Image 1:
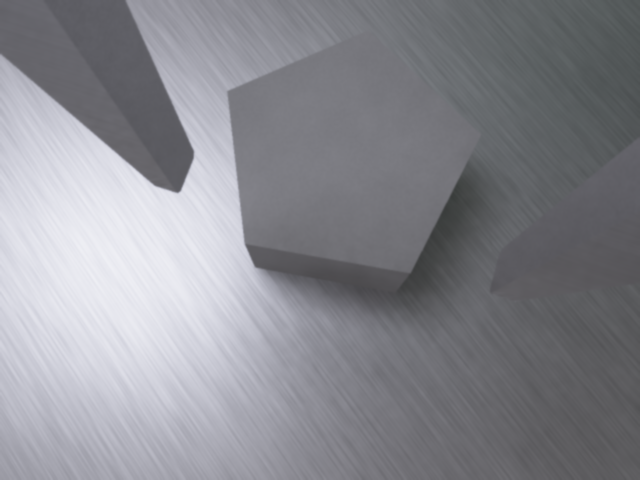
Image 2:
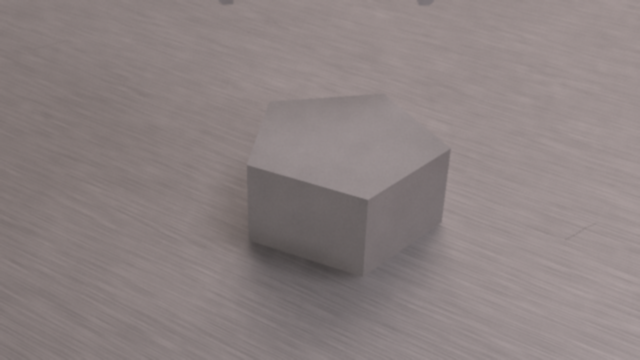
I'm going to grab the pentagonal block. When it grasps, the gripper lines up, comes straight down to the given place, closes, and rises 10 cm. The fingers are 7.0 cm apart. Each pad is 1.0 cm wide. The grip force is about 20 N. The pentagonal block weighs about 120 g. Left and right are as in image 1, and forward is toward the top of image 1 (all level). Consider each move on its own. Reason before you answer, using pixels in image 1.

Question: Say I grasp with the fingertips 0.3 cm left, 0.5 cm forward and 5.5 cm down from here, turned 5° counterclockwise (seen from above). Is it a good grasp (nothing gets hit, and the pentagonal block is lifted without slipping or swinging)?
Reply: Open fingertips: [210, 228] and [436, 279]
Their height above the table: 2.1 cm
Way in: clear.
The fingers overlap it by 1.3 cm from their tips.
Width at the pads: 5.2 cm
Once gripped, the pads press on it about 20° from head-on.
Weight: about 120 g
Center of mass: [343, 171], 3.0 cm horizontally from the middle of where it's gripped
The pads can hold that.
Answer: Yes.

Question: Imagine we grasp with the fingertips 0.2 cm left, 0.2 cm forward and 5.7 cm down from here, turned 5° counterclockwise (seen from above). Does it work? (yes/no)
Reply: Open fingertips: [212, 242] and [437, 292]
Their height above the table: 1.9 cm
Way in: clear.
The fingers overlap it by 1.5 cm from their tips.
Width at the pads: 5.0 cm
Once gripped, the pads press on it about 20° from head-on.
Weight: about 120 g
Center of mass: [343, 171], 3.1 cm horizontally from the middle of where it's gripped
The pads can hold that.
Answer: yes

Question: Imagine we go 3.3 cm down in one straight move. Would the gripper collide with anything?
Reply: Path of the gripper's tip: [338, 222] to [333, 255]
Height above the table: 7.6 cm to 4.3 cm
Nothing is in the way.
Answer: No

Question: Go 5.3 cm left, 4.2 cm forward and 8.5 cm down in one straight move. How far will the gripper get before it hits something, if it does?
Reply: Path of the gripper's tip: [338, 222] to [179, 171]
Height above the table: 7.6 cm to -0.9 cm
After 5.4 cm, a finger hits the pentagonal block at [352, 240].
Answer: About 5.4 cm

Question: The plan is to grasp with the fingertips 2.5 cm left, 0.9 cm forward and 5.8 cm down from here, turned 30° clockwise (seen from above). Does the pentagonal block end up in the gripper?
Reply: Open fingertips: [176, 164] and [324, 331]
Their height above the table: 1.8 cm
Way in: clear.
The fingers overlap it by 1.7 cm from their tips.
They meet a corner or a slope.
That's too steep for friction to hold.
Answer: No.
